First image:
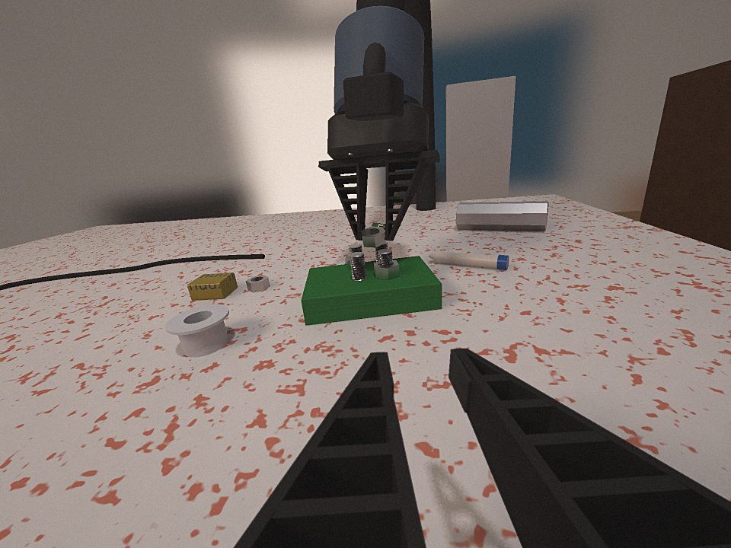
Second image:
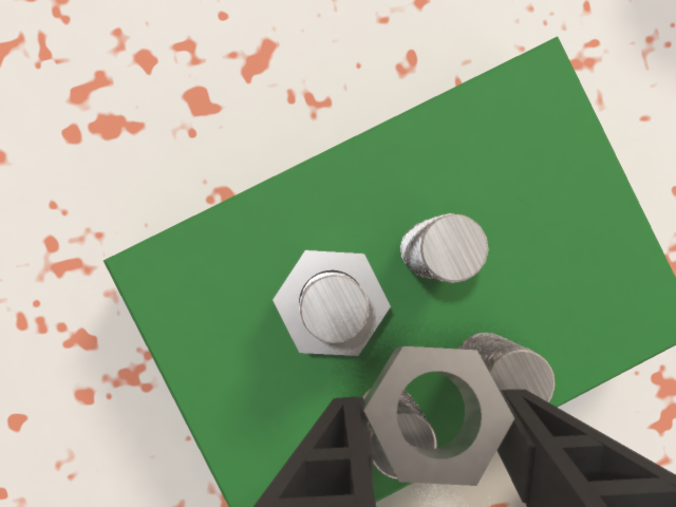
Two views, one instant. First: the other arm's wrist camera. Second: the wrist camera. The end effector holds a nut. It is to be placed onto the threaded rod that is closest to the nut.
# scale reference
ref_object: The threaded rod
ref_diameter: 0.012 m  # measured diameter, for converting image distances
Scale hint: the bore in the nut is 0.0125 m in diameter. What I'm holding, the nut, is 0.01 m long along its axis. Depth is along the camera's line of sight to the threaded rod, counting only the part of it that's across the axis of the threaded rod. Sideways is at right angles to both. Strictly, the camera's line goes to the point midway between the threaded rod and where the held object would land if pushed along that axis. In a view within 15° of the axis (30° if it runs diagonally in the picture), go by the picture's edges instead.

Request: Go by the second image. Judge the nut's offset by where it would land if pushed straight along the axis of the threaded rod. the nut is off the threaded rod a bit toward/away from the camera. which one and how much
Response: toward, 4 mm

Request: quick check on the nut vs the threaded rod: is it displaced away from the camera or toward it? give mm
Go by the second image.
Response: toward the camera, 4 mm

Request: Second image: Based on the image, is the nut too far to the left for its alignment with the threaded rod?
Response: No

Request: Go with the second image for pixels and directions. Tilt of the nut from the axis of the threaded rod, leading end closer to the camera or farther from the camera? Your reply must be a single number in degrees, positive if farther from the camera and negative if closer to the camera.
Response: 11

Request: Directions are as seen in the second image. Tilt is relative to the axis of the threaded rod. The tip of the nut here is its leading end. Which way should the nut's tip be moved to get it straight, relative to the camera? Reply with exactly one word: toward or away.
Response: toward

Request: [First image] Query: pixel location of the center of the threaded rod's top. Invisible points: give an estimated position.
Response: (380, 242)

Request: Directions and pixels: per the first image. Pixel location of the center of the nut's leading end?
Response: (374, 242)

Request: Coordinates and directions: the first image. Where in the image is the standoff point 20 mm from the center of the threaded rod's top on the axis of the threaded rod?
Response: (379, 220)

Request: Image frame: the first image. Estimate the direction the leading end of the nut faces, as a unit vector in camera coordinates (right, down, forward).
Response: [0.14, 0.84, 0.52]

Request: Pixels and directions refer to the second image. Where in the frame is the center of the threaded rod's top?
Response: (402, 445)

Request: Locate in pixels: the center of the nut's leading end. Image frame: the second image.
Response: (427, 409)

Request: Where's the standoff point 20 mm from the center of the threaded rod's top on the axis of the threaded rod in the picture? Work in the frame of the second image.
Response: (427, 497)

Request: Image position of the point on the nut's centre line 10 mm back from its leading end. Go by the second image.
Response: (439, 414)

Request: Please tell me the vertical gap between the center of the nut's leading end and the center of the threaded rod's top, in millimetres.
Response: 2 mm

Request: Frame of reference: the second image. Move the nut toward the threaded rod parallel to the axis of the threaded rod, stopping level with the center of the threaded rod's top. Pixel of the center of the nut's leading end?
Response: (424, 405)

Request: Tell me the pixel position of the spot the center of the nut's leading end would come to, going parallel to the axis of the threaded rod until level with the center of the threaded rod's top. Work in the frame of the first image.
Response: (374, 244)
